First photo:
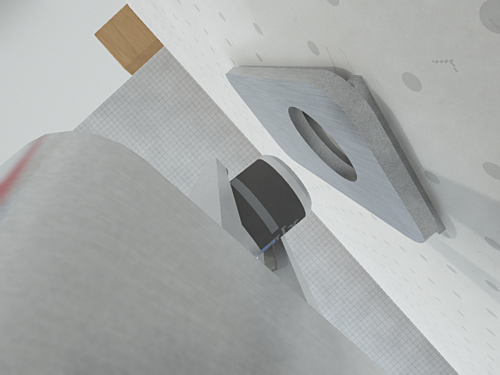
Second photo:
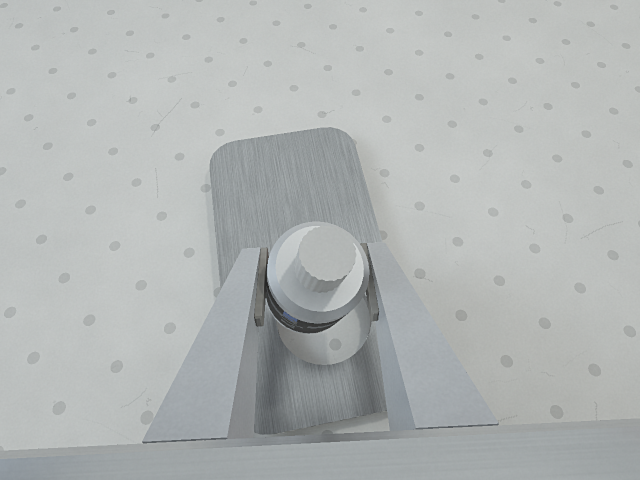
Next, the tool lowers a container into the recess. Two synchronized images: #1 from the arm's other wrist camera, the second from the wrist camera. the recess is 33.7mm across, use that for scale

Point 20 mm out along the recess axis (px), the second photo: [324, 298]
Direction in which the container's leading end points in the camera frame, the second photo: [-0.14, 0.33, 0.93]
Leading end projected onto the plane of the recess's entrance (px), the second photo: [308, 306]
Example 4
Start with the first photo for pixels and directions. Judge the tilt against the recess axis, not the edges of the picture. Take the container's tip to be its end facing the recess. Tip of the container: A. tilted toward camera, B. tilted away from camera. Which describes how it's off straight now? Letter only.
B
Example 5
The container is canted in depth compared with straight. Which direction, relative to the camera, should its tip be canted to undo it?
Toward the camera
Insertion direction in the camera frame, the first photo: [0.75, -0.67, -0.03]
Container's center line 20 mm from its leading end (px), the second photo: [315, 277]
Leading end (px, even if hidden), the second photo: [306, 293]
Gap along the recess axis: 16 mm
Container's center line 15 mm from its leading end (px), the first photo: [258, 206]
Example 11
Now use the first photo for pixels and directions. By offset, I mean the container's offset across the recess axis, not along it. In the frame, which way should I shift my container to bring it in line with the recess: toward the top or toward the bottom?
top
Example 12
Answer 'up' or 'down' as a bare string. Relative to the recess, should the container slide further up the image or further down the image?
up
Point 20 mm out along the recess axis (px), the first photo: [277, 184]
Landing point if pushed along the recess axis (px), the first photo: [322, 152]
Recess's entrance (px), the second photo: [323, 315]
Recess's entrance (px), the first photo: [321, 145]
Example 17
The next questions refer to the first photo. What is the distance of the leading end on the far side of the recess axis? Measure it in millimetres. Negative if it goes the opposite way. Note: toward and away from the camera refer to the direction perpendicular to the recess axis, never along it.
6
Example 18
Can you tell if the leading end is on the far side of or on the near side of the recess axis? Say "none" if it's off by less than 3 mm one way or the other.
Far side
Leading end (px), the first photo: [290, 180]
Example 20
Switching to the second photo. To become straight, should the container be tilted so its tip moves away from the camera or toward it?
It should be tilted so its tip moves toward the camera.
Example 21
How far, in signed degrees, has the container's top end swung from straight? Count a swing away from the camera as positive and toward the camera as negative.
-6.4°
